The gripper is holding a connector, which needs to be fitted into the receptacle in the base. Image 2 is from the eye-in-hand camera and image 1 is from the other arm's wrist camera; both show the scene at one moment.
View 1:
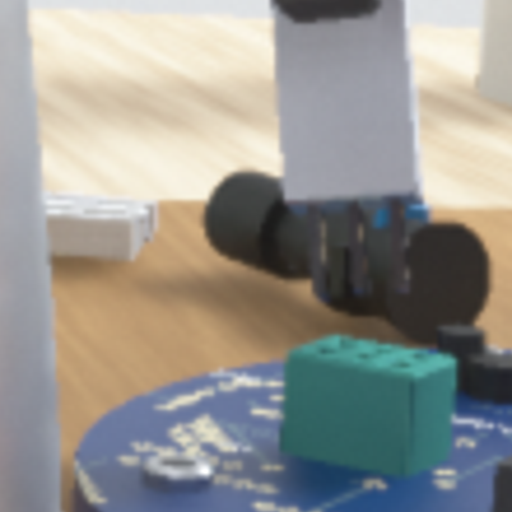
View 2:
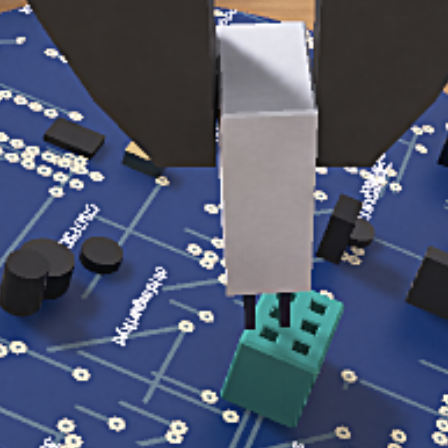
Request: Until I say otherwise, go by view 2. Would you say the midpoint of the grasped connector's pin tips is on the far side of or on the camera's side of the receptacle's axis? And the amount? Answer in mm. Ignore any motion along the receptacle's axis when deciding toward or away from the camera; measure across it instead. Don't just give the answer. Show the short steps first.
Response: View 2: tip at (264,296), receptacle at (294,320)
View 1: tip at (361,293), receptacle at (371,353)
Let g be the gap along the axis, d the offset away from view 2's camera, and s the offset to the right in view 2
s ≈ -3.8 mm
In view 2 it looks 1.1 mm out along the axis: 0.76 g + 0.65 d + 0.01 s = 1.1
In view 1 it looks 5.0 mm out along the axis: 0.98 g - 0.09 d - 0.2 s = 5.0
Solving: g = 4.1 mm, d = -3.0 mm
=> camera's side, 3.0 mm
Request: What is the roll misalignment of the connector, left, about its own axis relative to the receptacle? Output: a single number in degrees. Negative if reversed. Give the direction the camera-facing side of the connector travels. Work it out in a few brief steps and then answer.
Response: Across its tip, its midline runs from (242,297) to (286,295)
Matched to the receptacle, that would run from (243,290) to (285,302)
So it's rolled about 22° right
=> -22
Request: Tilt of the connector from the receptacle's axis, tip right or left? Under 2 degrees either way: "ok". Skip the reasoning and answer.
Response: right
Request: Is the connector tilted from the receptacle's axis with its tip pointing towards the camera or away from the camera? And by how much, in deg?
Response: away, 15 degrees
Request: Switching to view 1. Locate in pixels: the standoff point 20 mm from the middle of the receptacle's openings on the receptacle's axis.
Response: (389,117)
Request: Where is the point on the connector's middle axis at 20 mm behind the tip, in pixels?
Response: (345,65)
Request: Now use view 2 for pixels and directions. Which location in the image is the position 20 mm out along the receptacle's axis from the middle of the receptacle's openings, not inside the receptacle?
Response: (352,173)
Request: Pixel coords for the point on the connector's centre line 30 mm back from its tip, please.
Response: (264,83)
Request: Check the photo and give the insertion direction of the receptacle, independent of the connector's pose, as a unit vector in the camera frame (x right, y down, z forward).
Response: [-0.27, 0.77, 0.58]
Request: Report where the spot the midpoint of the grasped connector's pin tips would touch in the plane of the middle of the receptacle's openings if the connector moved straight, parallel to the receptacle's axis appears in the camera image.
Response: (254,324)
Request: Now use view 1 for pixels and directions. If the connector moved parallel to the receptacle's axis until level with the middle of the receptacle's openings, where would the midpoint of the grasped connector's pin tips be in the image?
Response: (358,340)
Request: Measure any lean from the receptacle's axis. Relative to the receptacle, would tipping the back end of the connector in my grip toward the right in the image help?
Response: Yes
